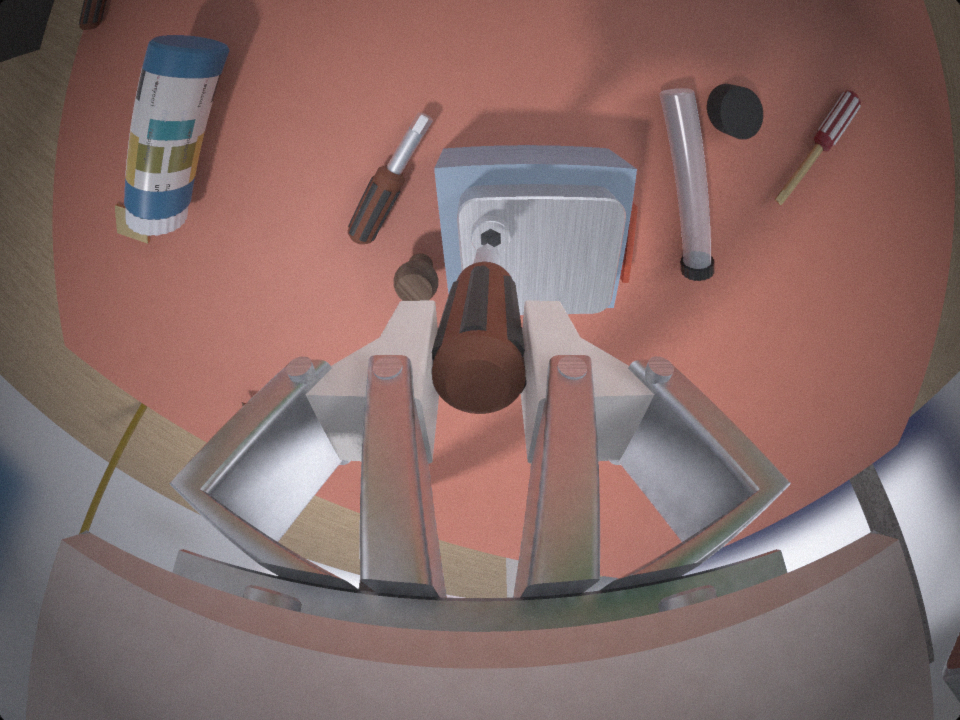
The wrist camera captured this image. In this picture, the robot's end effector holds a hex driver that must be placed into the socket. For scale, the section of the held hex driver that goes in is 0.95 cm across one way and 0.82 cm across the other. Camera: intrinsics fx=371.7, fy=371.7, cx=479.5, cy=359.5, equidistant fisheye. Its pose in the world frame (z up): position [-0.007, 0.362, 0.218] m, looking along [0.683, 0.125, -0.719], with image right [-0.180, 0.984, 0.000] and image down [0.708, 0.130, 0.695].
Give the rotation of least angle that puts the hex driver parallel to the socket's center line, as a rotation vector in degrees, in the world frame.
[-4, 12, 0]
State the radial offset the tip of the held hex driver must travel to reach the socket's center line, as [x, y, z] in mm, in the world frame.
[0.1, 1.7, 0.0]
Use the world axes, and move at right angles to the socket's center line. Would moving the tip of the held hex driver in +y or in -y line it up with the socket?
+y
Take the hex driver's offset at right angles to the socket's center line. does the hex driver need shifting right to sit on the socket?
yes
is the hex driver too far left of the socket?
yes
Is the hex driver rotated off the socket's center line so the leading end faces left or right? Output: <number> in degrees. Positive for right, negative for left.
1
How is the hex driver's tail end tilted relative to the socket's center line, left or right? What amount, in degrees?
Left, 1°
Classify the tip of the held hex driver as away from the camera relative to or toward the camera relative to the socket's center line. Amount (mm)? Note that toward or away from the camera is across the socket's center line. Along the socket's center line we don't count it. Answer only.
Toward, 0.5 mm
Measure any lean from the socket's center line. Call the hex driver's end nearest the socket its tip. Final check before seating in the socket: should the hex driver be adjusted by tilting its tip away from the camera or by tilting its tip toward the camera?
It should be adjusted by tilting its tip 13° toward the camera.
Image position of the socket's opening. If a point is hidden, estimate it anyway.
[490, 239]
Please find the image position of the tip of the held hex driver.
[487, 254]
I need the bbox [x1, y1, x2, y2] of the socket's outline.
[480, 229, 500, 248]
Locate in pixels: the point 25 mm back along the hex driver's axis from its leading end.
[485, 274]
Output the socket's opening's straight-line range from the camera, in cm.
16.0 cm
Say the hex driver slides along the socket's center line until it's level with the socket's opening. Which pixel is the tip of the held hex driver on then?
[486, 238]
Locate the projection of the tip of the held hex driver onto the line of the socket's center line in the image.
[491, 255]
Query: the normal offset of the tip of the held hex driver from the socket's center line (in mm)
1.7 mm
